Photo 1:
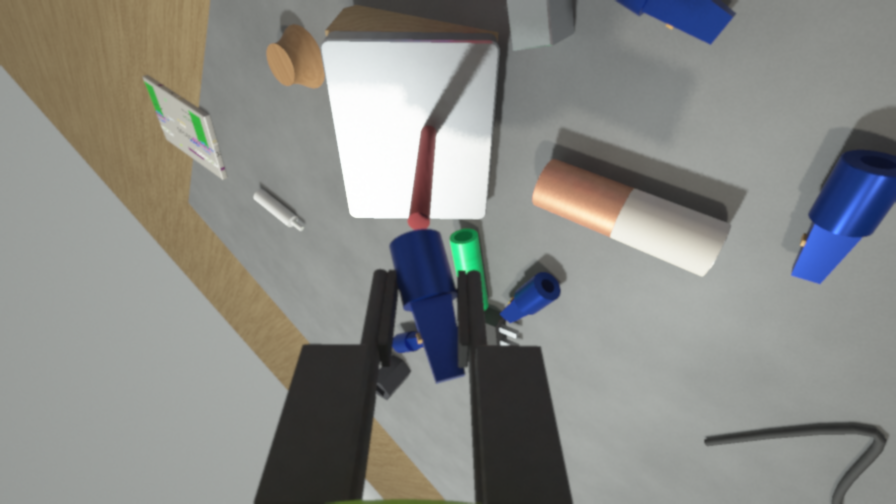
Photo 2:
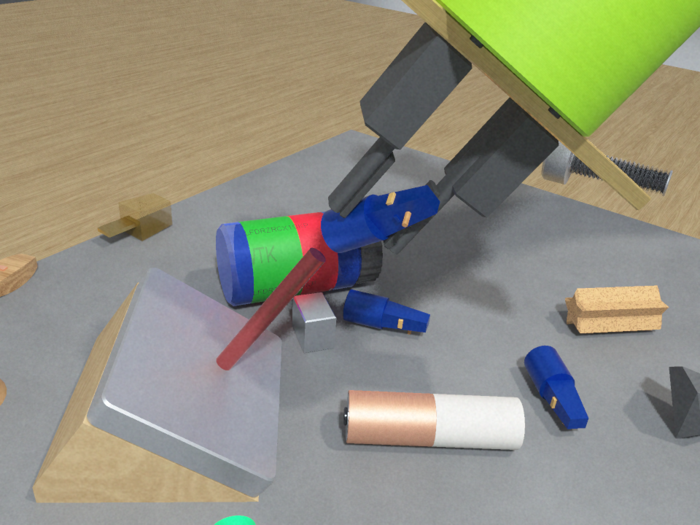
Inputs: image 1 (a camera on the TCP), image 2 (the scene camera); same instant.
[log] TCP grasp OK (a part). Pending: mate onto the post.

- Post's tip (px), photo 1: (418, 221)
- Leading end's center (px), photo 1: (415, 240)
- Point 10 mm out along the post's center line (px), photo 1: (416, 241)
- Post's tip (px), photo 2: (317, 254)
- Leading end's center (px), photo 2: (335, 231)
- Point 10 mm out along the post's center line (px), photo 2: (334, 235)
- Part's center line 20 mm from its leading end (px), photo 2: (378, 217)
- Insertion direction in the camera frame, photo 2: [-0.62, 0.69, 0.38]
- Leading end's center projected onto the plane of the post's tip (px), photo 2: (316, 252)
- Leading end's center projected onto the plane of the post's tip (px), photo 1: (417, 218)
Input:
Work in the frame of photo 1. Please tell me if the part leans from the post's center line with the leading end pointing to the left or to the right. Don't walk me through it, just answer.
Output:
Left
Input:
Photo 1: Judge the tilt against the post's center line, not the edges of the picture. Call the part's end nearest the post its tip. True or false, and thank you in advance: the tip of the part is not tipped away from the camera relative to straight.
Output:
True
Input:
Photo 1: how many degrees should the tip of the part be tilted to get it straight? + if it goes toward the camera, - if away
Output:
-25°
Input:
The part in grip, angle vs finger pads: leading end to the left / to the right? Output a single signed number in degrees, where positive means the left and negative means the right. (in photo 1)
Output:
15
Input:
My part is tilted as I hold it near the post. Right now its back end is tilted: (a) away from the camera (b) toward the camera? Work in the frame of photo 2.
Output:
b
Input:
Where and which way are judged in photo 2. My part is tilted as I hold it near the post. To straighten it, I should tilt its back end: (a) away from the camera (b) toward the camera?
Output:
a
